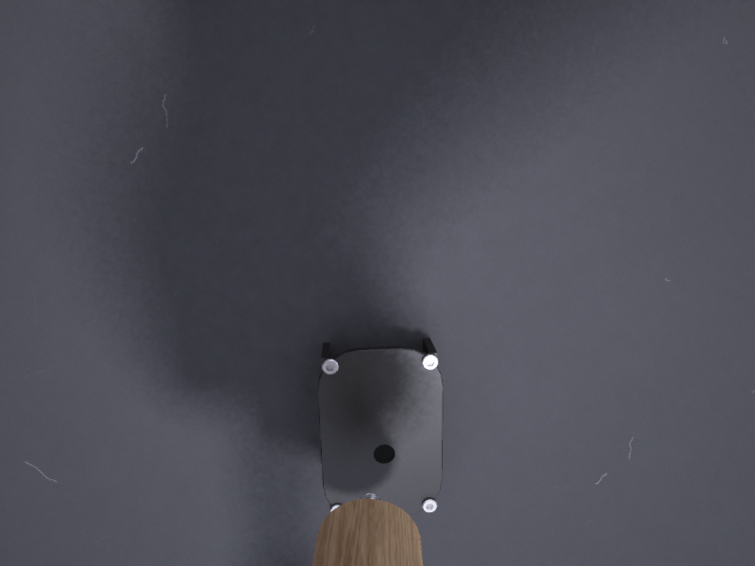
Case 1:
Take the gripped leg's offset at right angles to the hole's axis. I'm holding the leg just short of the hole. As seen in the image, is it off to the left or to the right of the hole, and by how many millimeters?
To the left, 7.2 mm
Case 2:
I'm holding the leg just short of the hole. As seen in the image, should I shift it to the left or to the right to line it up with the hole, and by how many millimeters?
To the right, 7.2 mm
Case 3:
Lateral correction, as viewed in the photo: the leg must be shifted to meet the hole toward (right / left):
Right
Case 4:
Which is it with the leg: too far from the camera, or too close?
Too far from the camera, 4.1 mm.
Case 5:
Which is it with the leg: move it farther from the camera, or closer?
Move it closer to the camera, 4.1 mm.
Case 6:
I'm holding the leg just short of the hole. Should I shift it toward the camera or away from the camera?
I should shift it toward the camera.
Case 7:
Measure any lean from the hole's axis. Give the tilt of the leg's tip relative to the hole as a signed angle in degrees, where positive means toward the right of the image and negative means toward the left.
+4°
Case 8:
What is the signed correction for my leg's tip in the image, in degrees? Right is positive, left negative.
-4°
